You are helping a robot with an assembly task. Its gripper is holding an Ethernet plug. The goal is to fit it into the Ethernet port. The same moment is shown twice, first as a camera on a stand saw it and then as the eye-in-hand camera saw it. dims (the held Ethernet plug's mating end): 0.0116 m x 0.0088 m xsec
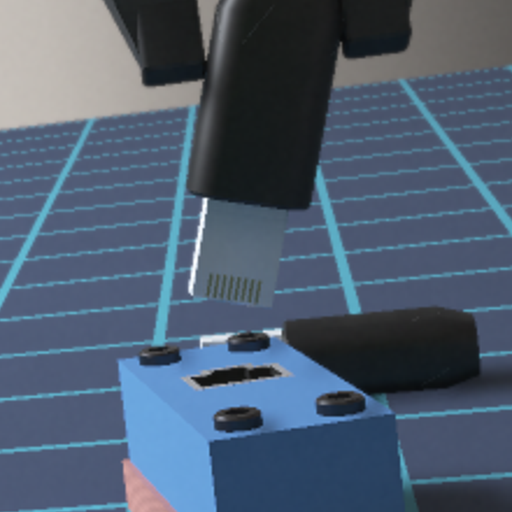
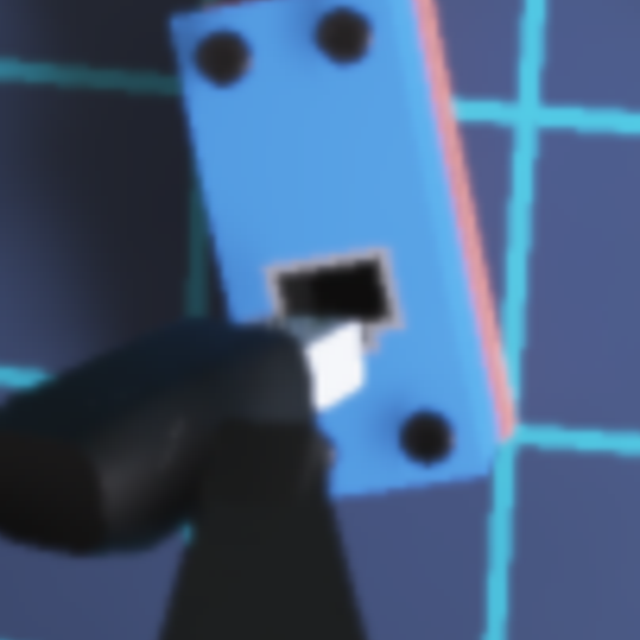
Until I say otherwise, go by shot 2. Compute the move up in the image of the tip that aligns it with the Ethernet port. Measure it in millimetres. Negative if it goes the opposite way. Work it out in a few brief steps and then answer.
Tip at [310, 347], Ethernet port at [333, 297]
Gap along the axis ≈ 11.0 mm
Pushed straight in, it lands at [331, 323]
Its miss has a component of 26.9 px down in the image
Scale that way ≈ 8.72 px/mm
Offset = 26.9 / 8.72 = 3.1 mm
Final answer: 3.1
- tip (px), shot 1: [229, 299]
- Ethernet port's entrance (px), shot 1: [236, 376]
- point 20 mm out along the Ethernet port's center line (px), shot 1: [221, 243]
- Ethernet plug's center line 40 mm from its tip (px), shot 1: [276, 30]
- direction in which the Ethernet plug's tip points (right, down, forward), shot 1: [-0.12, 0.98, 0.18]
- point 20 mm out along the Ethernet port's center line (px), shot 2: [294, 339]
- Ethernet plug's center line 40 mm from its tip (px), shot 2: [94, 463]
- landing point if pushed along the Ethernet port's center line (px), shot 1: [237, 371]
